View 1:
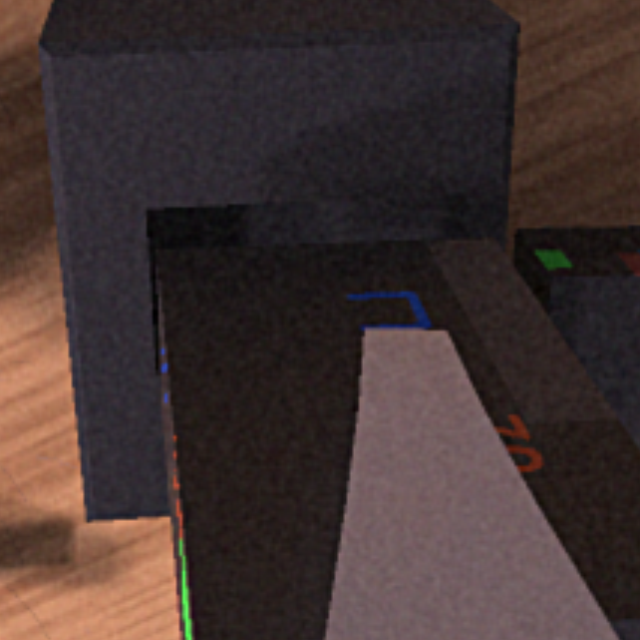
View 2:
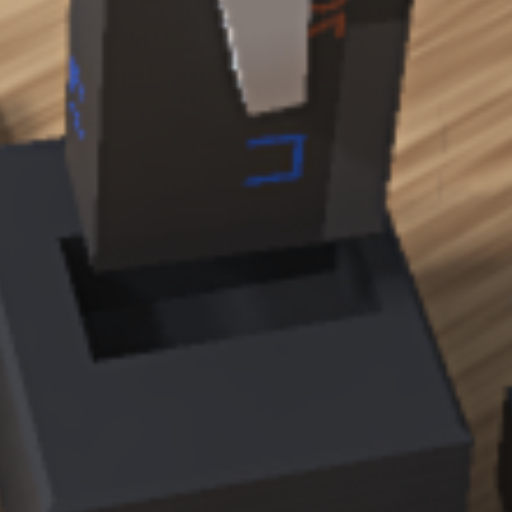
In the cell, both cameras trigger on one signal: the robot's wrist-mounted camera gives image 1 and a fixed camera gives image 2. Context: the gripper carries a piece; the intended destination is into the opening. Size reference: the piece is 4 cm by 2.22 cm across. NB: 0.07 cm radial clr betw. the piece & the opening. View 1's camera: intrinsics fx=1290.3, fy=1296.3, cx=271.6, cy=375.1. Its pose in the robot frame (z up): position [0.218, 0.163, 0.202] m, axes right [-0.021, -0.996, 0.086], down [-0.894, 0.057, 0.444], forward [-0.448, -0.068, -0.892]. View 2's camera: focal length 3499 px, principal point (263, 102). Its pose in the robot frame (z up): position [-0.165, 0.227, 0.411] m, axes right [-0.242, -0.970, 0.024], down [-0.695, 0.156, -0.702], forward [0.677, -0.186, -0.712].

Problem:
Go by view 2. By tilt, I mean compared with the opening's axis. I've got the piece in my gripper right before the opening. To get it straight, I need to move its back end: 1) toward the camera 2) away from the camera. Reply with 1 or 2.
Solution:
2

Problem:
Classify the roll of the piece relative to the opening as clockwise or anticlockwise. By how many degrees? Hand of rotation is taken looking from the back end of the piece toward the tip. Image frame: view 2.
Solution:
2° clockwise

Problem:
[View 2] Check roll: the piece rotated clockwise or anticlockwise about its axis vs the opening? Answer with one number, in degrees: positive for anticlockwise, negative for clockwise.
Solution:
-2

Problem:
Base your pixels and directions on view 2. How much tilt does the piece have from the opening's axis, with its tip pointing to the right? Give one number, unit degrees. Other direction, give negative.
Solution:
-2

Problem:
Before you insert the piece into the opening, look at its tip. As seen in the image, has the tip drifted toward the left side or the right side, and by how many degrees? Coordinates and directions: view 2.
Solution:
The left side, 2 degrees
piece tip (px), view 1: (324, 327)
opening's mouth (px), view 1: (307, 286)
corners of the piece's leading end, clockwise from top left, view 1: (156, 248), (493, 236), (477, 398), (162, 414)
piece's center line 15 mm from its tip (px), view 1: (344, 387)
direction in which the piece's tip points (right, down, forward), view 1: [-0.12, -0.48, 0.87]
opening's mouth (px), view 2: (220, 274)
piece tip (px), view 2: (222, 193)
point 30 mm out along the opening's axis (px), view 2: (223, 125)
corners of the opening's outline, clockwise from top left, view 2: (58, 238), (341, 191), (384, 312), (93, 362)
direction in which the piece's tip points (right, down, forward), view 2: [-0.06, 0.68, 0.73]
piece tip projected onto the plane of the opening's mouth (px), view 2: (220, 269)
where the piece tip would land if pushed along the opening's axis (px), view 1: (310, 278)
